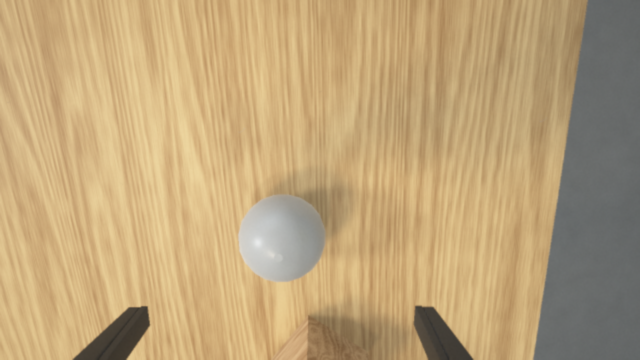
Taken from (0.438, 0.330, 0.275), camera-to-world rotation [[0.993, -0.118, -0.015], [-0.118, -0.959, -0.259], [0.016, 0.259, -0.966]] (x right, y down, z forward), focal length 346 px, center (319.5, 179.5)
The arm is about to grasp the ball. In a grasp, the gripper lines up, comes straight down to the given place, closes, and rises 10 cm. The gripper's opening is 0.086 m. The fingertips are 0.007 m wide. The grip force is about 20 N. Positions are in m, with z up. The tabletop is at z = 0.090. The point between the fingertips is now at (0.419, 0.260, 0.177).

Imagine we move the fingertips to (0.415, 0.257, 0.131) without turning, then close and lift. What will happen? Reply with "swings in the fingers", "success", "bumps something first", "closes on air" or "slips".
slips
